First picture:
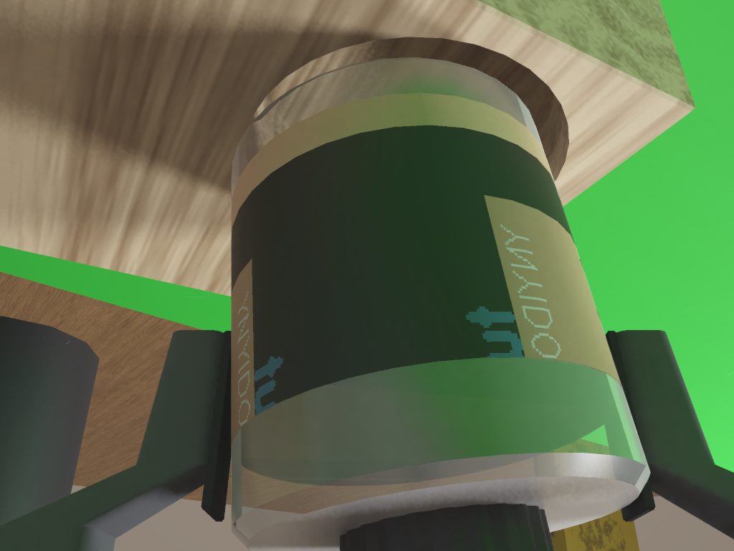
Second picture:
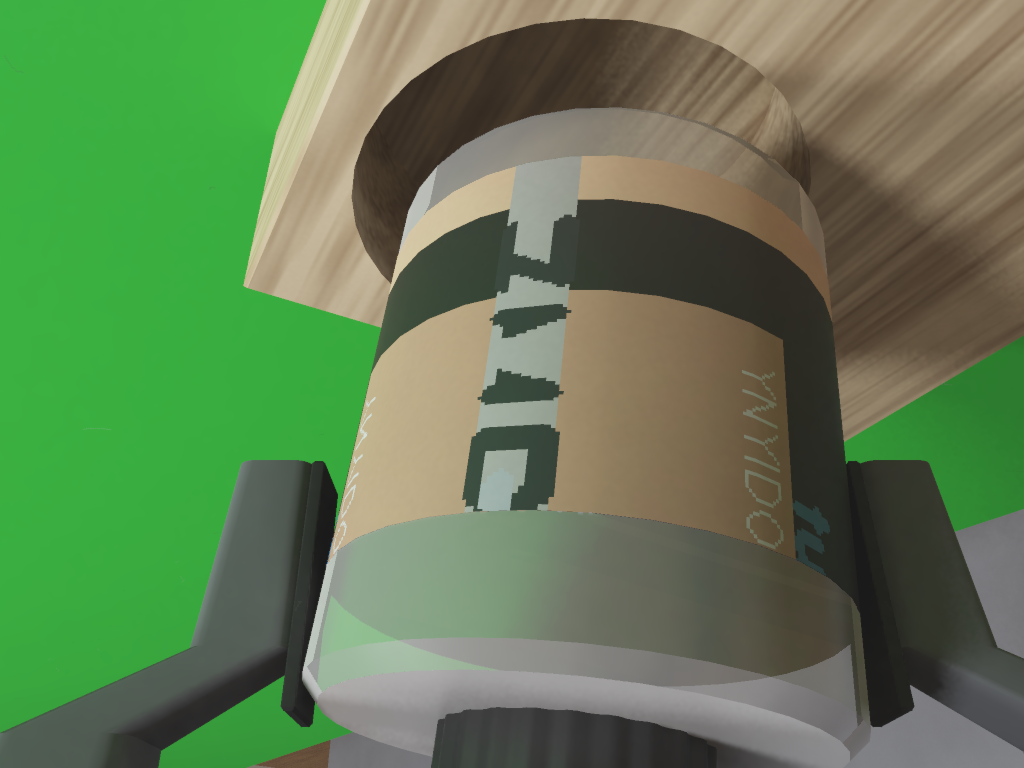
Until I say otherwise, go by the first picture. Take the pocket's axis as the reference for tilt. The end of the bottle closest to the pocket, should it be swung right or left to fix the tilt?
It should be swung right.
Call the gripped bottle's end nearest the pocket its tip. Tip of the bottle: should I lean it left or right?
Right.
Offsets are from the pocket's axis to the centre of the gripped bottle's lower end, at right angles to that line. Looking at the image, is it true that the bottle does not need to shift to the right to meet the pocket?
No
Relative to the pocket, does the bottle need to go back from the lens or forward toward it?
Back from the lens, 3.8 mm.
